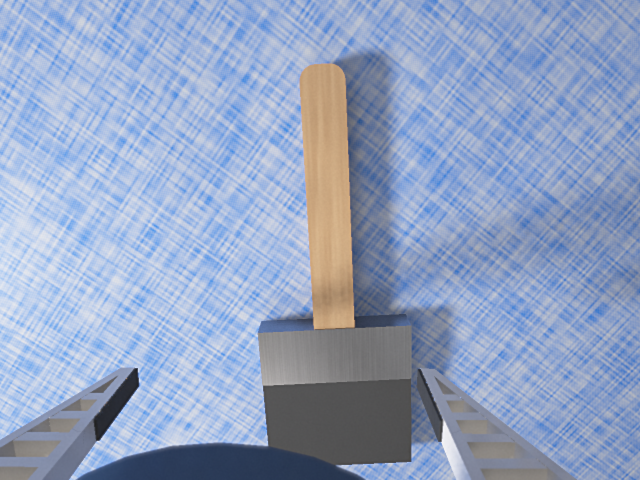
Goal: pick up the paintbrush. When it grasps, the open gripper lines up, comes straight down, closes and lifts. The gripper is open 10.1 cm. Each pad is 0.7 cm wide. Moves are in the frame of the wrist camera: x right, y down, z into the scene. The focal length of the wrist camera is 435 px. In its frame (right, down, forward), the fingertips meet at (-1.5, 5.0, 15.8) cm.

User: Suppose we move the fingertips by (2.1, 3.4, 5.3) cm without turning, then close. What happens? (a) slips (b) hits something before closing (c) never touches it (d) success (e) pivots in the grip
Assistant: d

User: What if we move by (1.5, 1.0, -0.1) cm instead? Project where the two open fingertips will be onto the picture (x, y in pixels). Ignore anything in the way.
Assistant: (180, 406) and (459, 407)

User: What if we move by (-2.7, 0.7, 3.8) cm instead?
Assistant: (113, 366) and (337, 367)
